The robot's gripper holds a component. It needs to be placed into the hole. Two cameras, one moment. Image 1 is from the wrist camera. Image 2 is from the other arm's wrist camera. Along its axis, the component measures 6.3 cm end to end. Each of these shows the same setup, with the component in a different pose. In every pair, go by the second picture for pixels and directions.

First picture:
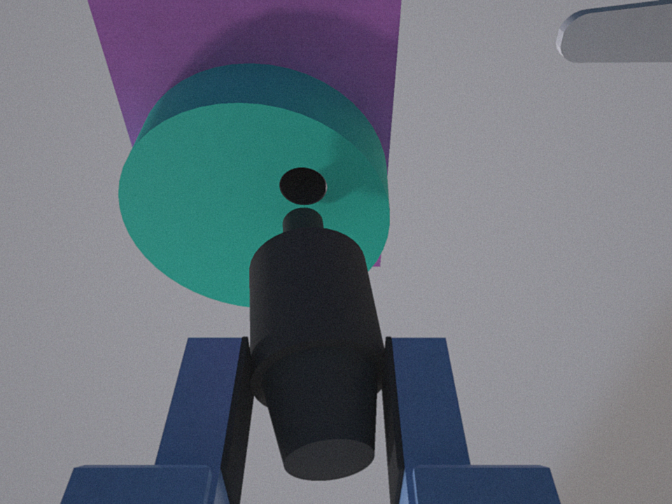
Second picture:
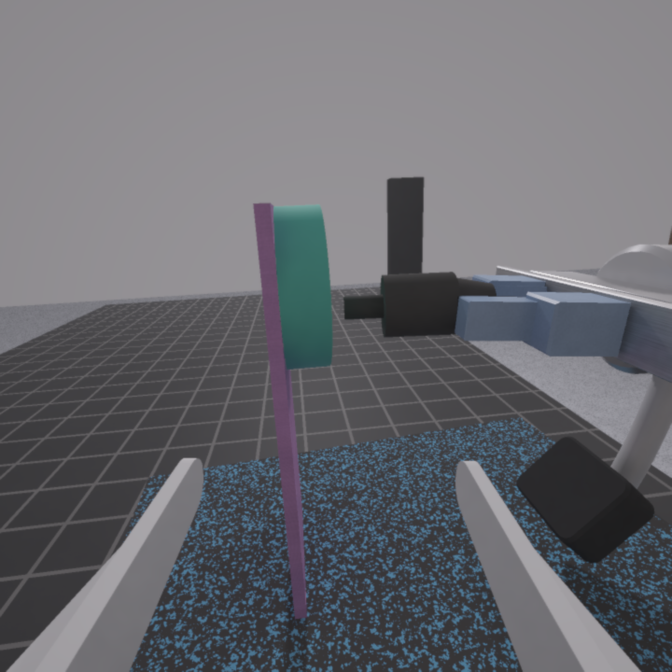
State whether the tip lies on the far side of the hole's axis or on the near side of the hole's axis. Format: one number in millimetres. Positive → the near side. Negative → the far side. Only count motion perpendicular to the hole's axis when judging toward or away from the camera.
1.4
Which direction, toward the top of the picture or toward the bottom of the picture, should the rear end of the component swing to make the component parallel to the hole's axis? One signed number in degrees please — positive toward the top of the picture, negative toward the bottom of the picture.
2
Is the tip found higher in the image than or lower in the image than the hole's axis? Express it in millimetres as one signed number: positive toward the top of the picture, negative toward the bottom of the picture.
5.2
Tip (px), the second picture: [344, 308]
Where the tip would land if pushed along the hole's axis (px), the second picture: [327, 309]
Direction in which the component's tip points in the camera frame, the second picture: [-1.00, 0.04, 0.04]

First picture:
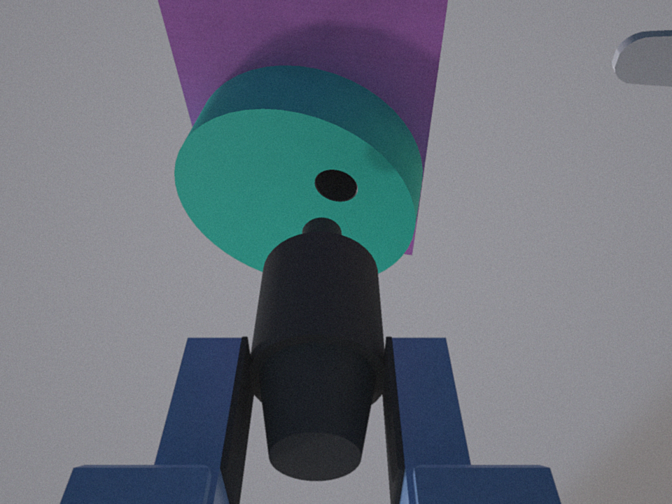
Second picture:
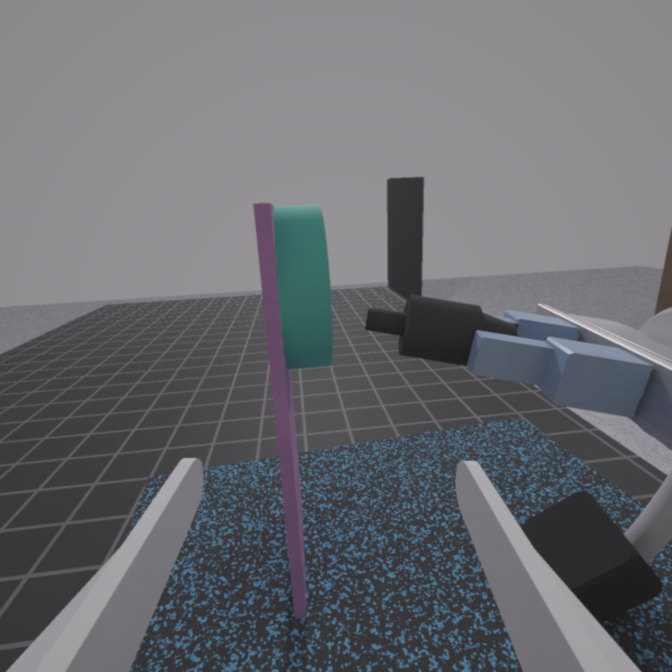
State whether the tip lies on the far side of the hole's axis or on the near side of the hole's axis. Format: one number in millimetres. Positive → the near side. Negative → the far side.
-0.2
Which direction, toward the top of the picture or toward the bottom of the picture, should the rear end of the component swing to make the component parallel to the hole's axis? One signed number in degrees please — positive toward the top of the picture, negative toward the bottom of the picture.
14
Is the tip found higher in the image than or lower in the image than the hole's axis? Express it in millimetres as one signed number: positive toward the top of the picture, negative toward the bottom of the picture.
-0.1
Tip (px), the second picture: [366, 318]
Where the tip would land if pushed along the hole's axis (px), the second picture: [327, 321]
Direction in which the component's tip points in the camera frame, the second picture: [-0.99, -0.17, 0.04]
